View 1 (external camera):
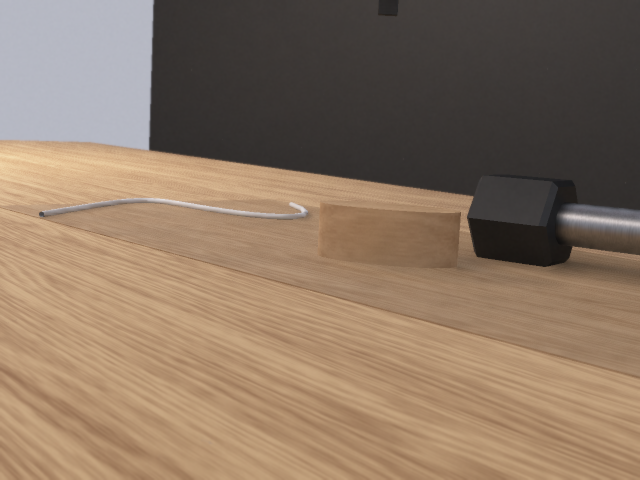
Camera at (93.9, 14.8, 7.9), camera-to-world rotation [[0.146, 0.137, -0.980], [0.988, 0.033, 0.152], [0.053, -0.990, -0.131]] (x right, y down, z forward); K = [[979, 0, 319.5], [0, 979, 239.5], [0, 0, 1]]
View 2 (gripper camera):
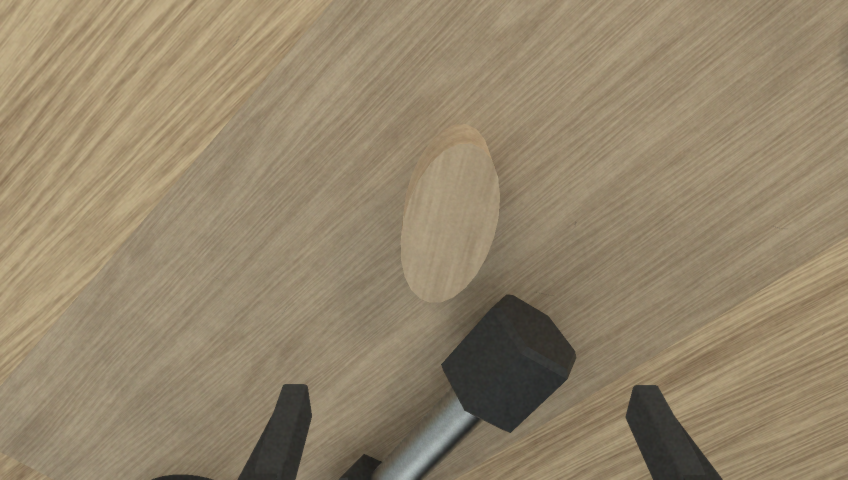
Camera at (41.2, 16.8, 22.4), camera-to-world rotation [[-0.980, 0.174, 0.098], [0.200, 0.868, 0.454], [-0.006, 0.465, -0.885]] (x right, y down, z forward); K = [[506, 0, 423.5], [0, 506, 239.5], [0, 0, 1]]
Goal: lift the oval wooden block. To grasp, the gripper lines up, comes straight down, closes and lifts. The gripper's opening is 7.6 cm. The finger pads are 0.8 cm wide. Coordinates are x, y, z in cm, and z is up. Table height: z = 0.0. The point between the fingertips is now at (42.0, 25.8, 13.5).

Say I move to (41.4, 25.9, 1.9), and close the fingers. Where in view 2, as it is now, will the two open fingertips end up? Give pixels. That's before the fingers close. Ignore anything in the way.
(378, 203) and (550, 203)

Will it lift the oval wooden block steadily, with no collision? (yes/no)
yes

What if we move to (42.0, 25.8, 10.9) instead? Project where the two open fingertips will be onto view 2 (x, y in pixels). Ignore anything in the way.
(328, 333) and (596, 334)

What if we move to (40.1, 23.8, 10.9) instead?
(379, 262) and (669, 263)

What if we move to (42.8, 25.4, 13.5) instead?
(273, 391) and (595, 392)

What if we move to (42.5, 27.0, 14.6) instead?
(296, 476) and (626, 478)

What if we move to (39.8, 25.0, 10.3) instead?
(401, 285) and (669, 286)

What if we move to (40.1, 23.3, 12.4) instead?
(368, 272) and (697, 273)

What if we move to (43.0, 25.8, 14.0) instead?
(266, 423) and (594, 424)

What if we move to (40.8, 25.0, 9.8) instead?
(368, 279) and (627, 279)
